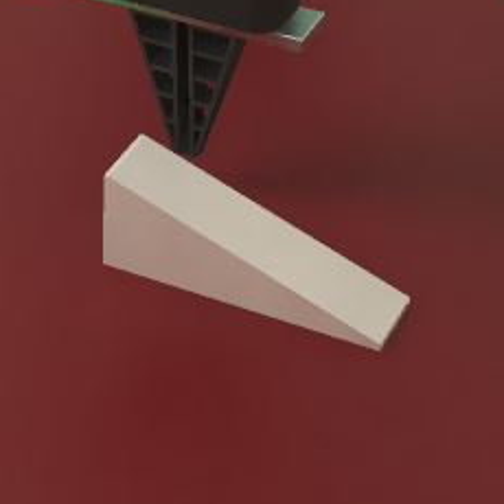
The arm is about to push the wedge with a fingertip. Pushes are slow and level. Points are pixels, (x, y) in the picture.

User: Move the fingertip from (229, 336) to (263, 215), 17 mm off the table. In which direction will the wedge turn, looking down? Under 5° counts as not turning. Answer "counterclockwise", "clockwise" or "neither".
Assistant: counterclockwise

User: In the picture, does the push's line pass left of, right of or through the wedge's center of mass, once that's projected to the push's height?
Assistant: Right of it

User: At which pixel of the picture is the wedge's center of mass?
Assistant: (216, 242)
